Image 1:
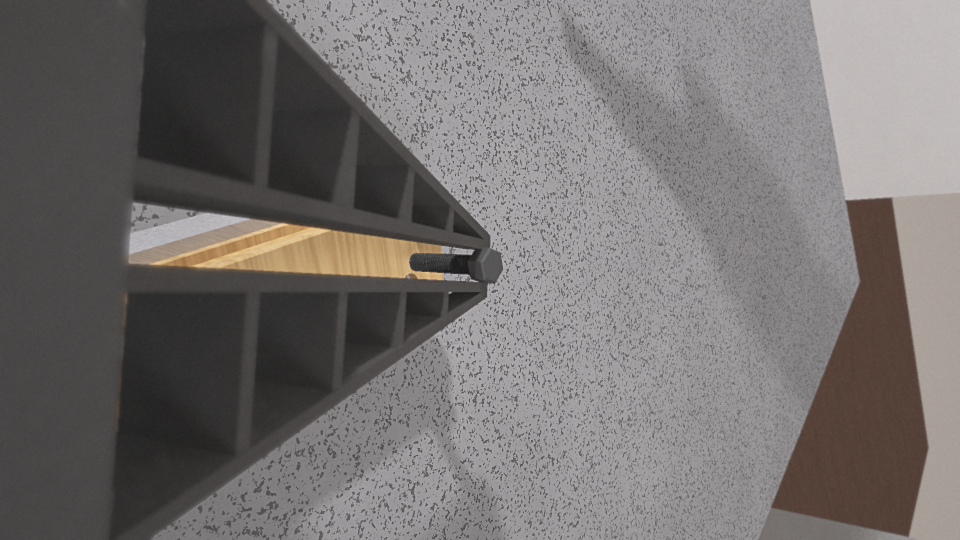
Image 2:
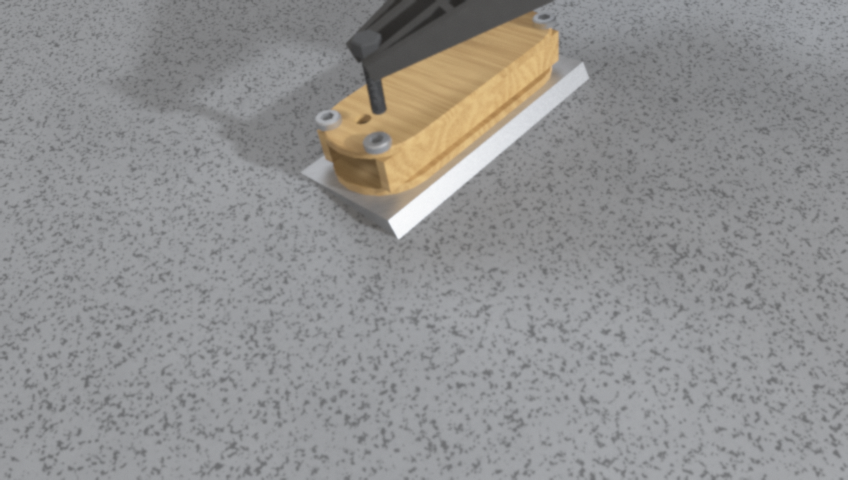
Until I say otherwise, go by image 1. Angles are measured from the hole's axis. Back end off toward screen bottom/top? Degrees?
Toward screen top, 4°
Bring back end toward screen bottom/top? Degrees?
Toward screen bottom, 4°
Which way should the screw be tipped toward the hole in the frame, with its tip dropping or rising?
rising
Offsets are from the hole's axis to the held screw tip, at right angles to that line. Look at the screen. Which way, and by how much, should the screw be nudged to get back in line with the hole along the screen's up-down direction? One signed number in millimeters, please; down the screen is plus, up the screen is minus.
+4.7 mm
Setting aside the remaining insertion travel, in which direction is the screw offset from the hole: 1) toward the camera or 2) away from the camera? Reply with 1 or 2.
1
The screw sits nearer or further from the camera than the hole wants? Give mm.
Nearer, 3.6 mm.
